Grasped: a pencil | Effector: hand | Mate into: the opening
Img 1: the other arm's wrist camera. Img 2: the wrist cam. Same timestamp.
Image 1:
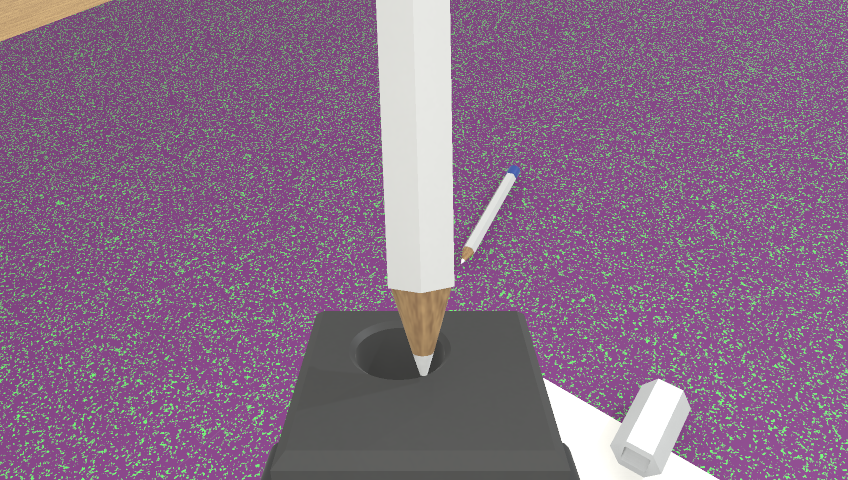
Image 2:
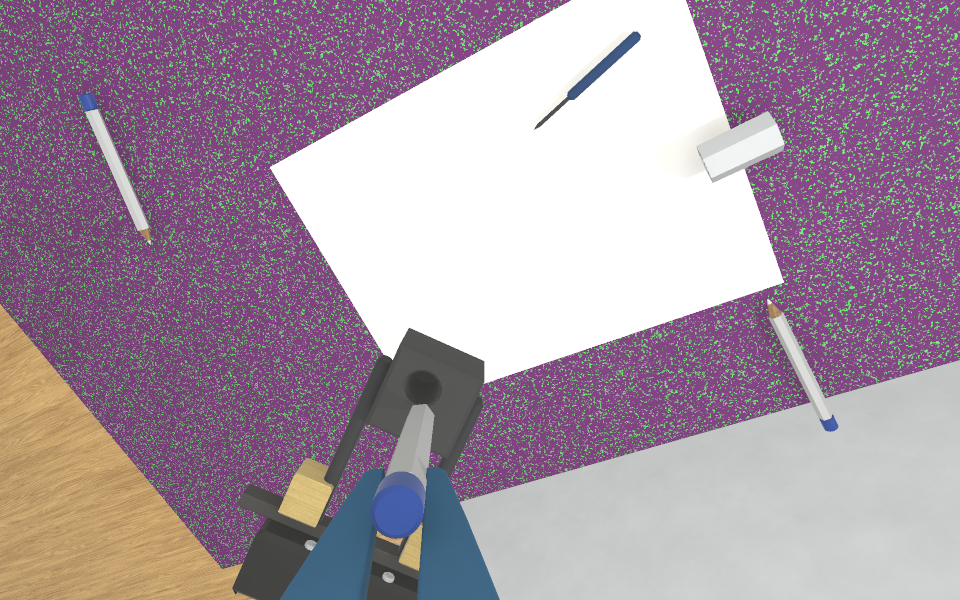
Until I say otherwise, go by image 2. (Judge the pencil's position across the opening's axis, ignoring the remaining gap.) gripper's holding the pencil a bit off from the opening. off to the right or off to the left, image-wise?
to the right
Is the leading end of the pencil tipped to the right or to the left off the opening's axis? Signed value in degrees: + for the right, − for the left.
0
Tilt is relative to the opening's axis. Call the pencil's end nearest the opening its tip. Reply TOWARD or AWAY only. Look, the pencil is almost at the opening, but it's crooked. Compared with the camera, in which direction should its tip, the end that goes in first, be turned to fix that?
TOWARD
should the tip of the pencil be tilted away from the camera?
no
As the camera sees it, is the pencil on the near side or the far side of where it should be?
the far side
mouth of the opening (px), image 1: [400, 347]
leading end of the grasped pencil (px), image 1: [423, 374]
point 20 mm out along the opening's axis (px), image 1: [397, 223]
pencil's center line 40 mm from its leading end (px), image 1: [415, 69]
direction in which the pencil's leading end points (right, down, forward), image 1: [0.03, 0.97, 0.23]
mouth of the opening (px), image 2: [421, 389]
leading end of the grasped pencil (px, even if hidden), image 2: [422, 410]
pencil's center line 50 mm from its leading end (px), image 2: [415, 437]
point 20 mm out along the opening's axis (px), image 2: [415, 408]
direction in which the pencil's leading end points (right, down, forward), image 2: [-0.06, 0.02, 1.00]
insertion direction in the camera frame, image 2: [0.01, -0.18, 0.98]
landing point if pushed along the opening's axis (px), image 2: [422, 409]
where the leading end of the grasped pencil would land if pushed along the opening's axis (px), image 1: [423, 379]
